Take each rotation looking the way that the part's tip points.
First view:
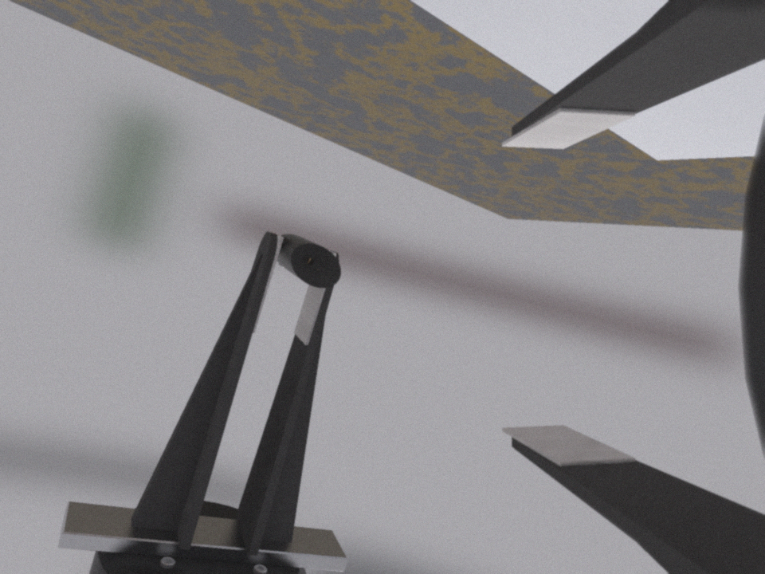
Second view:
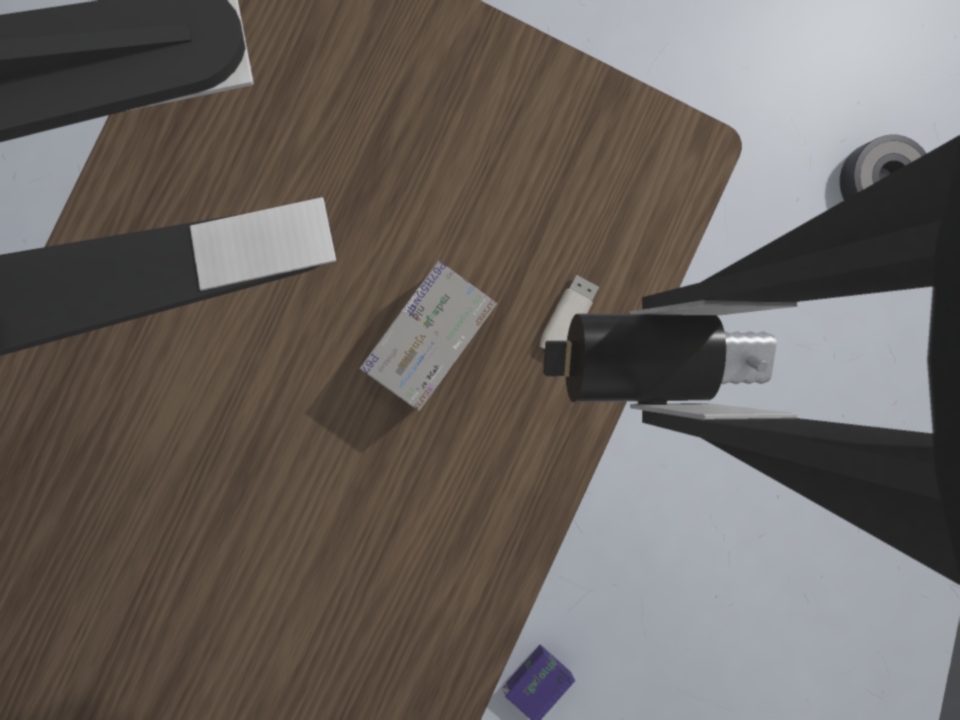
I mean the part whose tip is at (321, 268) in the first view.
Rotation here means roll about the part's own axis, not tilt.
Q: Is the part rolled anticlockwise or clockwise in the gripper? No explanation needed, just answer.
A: anticlockwise
